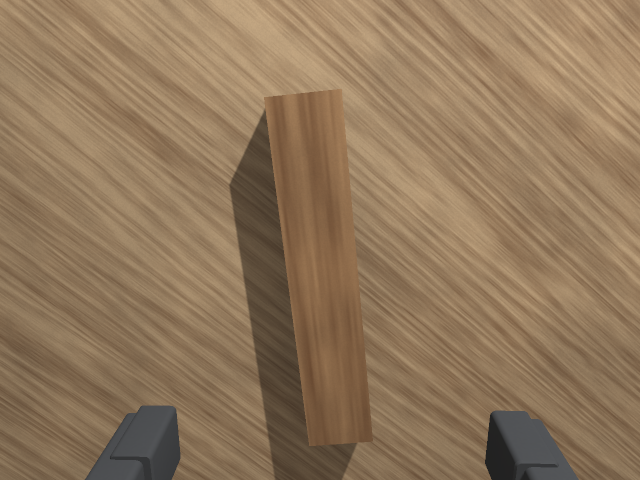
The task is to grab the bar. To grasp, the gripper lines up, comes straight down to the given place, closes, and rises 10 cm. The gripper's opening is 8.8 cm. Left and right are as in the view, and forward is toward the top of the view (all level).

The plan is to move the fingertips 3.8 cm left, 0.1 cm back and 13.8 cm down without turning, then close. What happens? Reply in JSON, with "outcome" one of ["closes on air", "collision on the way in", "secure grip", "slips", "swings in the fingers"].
{"outcome": "collision on the way in"}

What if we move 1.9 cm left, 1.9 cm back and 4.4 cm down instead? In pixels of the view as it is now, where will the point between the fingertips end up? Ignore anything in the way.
(280, 403)

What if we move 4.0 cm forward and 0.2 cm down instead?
(332, 301)

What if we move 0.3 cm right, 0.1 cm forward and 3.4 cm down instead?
(340, 371)

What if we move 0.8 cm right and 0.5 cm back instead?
(358, 451)
